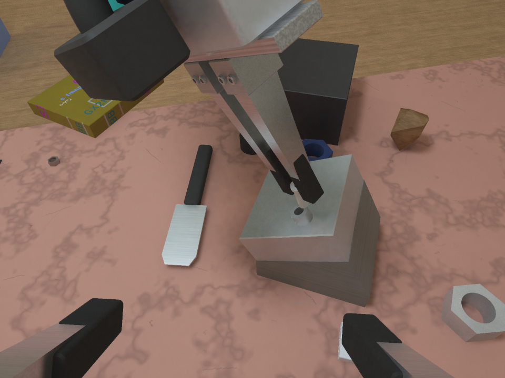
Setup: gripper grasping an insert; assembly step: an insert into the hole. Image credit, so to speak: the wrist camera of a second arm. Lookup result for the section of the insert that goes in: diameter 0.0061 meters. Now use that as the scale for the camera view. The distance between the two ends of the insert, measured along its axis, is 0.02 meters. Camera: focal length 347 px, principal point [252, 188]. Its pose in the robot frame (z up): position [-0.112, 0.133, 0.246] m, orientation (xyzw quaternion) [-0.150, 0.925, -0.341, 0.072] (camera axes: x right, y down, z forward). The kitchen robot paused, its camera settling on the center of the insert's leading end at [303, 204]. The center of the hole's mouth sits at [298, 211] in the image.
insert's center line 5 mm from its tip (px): [302, 199]
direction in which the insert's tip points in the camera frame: [0.30, 0.57, 0.76]
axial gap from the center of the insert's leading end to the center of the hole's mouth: 1.1 mm
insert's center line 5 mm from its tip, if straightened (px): [300, 198]
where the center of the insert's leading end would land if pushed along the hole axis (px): [304, 205]
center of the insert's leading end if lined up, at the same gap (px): [298, 209]
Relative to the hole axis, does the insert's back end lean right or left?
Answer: right
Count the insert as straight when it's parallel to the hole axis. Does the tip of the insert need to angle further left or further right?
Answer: Further right
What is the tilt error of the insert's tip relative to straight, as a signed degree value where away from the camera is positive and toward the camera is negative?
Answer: +16°
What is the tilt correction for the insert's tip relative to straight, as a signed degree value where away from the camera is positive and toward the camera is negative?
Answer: -16°
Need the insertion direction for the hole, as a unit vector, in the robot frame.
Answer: [-0.48, 0.00, -0.88]
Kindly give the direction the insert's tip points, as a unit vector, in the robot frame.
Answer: [-0.23, -0.15, -0.96]
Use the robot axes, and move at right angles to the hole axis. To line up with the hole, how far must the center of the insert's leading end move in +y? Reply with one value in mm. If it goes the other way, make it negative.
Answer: +4.3
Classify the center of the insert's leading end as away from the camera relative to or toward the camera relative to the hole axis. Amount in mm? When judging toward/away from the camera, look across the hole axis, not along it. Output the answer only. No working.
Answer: away, 1.9 mm
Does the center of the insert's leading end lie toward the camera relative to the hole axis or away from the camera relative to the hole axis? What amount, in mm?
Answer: away, 1.9 mm
